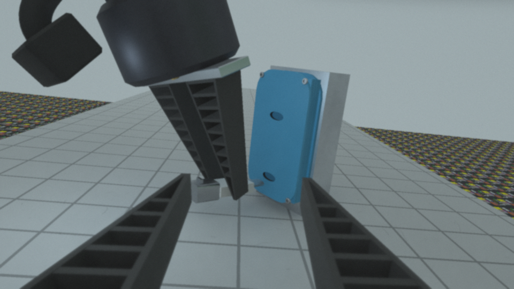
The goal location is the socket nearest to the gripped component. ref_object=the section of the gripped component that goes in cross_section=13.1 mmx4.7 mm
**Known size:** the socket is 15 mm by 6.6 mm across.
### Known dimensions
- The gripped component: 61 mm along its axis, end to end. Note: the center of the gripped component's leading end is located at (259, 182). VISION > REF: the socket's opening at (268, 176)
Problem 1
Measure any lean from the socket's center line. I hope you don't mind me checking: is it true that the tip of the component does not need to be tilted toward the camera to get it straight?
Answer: Yes
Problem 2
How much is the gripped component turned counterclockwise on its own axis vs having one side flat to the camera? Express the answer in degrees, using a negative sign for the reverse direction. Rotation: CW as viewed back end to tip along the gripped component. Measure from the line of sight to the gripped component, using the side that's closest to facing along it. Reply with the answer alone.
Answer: -21
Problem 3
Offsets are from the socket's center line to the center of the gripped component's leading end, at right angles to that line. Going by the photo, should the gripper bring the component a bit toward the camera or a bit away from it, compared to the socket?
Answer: A bit toward the camera, 8.1 mm.
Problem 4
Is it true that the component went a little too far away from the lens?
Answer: Yes
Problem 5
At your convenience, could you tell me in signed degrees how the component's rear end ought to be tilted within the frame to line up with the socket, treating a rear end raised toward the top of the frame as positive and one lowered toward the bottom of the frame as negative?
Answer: -4°
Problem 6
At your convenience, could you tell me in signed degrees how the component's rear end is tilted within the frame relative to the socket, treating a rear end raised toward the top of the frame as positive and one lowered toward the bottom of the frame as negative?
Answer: +4°
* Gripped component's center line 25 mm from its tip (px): (234, 185)
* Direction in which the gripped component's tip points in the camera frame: [0.81, -0.05, 0.58]
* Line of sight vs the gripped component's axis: 55°
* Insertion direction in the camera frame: [0.74, -0.09, 0.67]
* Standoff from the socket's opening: 3.9 mm
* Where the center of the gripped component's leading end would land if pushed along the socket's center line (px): (263, 181)
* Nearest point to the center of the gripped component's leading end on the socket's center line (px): (265, 177)
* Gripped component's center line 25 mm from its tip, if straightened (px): (236, 187)
